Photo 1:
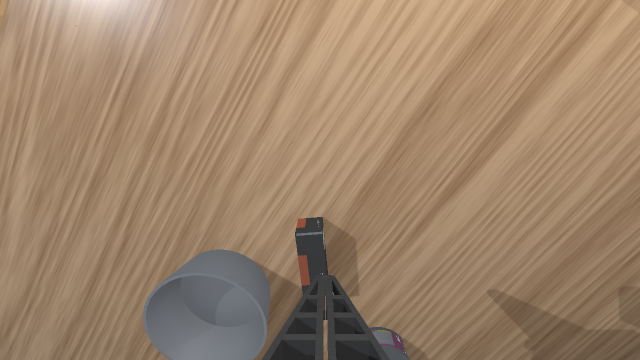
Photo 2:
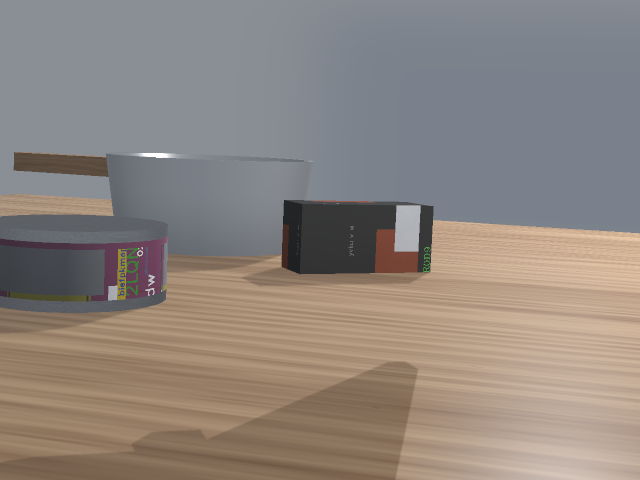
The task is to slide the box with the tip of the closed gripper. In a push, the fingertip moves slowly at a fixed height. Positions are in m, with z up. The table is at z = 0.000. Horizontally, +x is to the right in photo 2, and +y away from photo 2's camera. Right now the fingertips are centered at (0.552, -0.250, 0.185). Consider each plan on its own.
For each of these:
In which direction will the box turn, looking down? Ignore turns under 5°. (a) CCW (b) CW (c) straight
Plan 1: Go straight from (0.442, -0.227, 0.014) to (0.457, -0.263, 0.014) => a
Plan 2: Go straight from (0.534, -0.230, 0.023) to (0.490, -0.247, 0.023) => c
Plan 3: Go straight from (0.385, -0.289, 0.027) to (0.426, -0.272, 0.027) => c
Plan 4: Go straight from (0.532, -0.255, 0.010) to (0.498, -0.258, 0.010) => c
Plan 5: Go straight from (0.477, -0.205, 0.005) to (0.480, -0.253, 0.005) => b
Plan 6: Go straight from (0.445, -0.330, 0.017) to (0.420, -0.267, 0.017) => b
